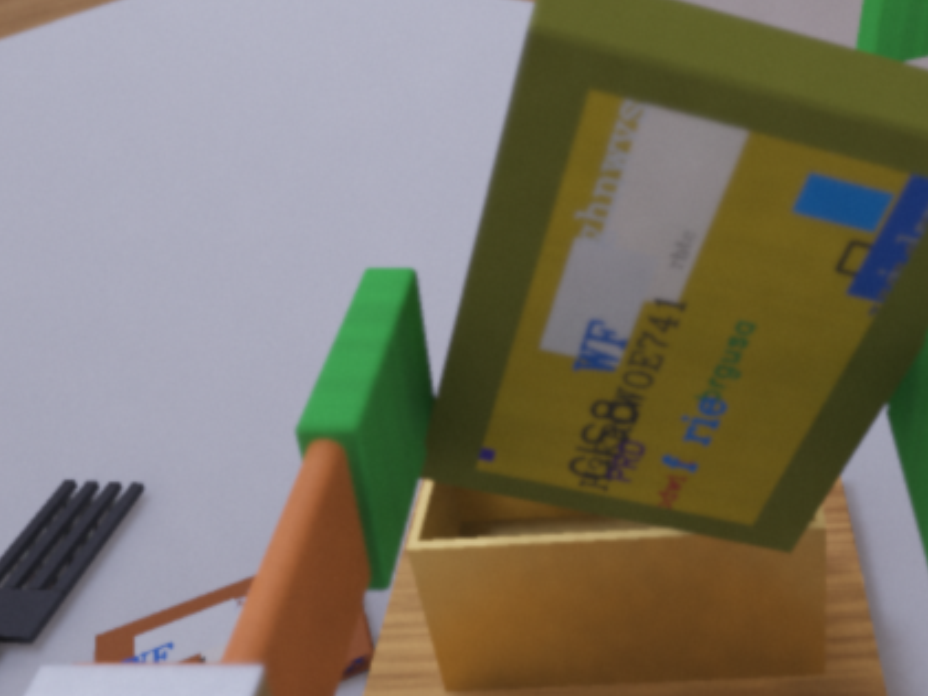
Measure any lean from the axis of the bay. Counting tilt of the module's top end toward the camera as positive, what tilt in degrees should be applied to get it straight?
-11°

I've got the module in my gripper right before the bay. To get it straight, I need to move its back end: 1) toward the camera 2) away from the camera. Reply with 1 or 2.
2

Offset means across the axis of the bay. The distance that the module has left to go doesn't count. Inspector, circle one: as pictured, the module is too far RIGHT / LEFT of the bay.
Left

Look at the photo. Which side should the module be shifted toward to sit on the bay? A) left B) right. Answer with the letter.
B

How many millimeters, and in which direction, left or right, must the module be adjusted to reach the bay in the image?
1.0 mm, right

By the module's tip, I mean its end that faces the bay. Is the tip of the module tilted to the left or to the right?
The tip is tilted to the left.

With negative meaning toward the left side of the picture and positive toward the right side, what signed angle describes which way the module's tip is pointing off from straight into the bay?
-19°

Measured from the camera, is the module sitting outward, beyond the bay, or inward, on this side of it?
Inward

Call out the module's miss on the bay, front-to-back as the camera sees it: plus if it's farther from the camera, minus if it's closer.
-9.1 mm
